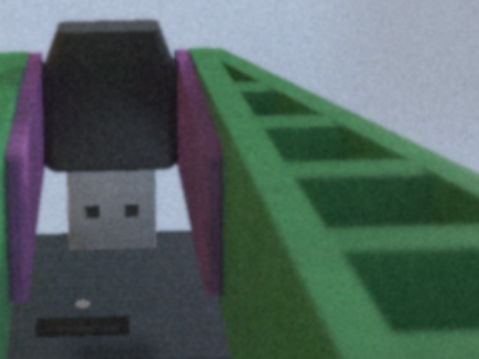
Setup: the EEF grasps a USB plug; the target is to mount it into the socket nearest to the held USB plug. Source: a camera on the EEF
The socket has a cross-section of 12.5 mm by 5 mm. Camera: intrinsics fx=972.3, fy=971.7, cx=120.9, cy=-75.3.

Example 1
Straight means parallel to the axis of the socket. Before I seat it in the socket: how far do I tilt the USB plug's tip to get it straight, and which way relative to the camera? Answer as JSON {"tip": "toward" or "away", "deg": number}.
{"tip": "toward", "deg": 3}

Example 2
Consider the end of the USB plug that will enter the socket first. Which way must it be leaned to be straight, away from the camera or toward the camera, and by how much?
Toward the camera, 3°

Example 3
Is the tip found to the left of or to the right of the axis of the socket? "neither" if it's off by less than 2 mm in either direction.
right

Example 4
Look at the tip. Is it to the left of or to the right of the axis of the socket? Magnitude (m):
right, 0.0043 m
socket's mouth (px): (82, 326)
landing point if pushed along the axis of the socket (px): (113, 298)
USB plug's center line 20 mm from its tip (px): (109, 104)
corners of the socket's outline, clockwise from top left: (36, 318), (129, 315), (130, 335), (33, 337)

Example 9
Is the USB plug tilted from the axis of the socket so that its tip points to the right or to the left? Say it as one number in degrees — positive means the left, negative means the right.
0
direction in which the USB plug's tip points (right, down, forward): [0.01, 0.99, 0.15]

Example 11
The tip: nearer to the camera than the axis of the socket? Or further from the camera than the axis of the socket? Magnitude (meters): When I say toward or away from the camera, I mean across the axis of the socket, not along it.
further, 0.0073 m

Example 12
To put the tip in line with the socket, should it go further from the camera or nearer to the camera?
nearer
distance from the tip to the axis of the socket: 0.0084 m
